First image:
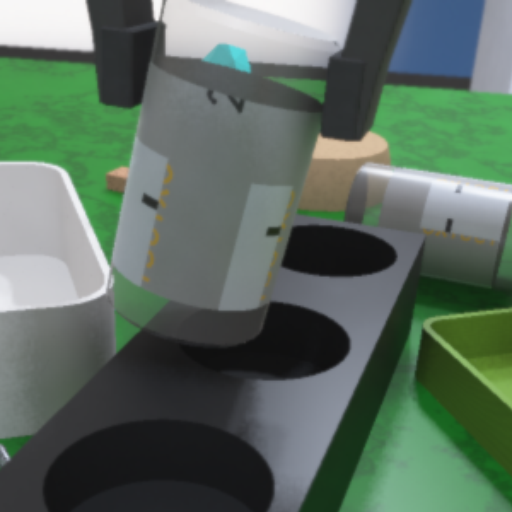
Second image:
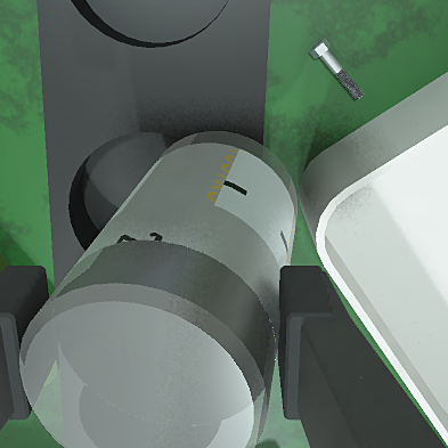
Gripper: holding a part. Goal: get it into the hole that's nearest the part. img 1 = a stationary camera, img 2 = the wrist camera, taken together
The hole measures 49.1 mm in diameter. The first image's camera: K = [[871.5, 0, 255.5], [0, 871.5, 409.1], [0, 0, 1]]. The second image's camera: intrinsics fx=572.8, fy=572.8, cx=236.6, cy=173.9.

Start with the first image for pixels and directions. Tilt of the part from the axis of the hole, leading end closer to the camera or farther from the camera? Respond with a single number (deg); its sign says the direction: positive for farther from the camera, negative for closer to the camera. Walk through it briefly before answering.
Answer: If it were straight, the part would be seen about 64° from end-on
It's seen about 67° from end-on
Its rear end leans 67 - 64 = 3° farther from the camera, so its leading end points closer to the camera
Answer: -3

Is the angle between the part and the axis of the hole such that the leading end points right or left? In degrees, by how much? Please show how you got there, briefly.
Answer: Leading end at (183, 312)
50 mm back along its center line: (227, 134)
If it were straight, that would be at (185, 130)
The difference has a component of 41.8 px right
At about 4.0 px/mm, that's 41.8 / 4.0 = 10.4 mm
Its rear end leans asin(10.4 / 50) = 12° that way, so its leading end points left
Answer: left, 12 degrees

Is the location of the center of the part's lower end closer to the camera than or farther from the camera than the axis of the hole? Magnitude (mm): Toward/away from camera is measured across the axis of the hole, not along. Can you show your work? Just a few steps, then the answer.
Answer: The first image: leading end at (183, 312), hole at (264, 337)
The second image: leading end at (222, 200), hole at (149, 210)
Let g be the gap along the axis, d the offset away from the first image's camera, and s the offset to the right in the first image
s ≈ -22.8 mm
In the first image it looks 5.3 mm out along the axis: 0.89 g + 0.45 d + 0.02 s = 5.3
In the second image it looks 19.1 mm across the axis (right is positive): 0.6 d - 0.8 s = 19.1
Solving: g = 5.7 mm, d = 1.4 mm
Answer: farther, 1.4 mm
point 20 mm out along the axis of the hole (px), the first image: (268, 270)
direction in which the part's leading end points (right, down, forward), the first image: [-0.26, 0.85, 0.47]
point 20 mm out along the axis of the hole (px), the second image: (140, 237)
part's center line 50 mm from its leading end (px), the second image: (178, 301)
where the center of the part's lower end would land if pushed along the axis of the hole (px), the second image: (222, 193)
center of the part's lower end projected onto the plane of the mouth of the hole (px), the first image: (183, 331)

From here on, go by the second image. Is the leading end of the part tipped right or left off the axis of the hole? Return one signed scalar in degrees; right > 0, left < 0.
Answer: 9

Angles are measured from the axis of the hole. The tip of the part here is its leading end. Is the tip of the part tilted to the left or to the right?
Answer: The tip is tilted to the right.

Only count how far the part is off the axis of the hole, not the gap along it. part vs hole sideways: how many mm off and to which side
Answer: 20.8 mm, right

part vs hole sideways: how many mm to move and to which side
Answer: 20.8 mm, left
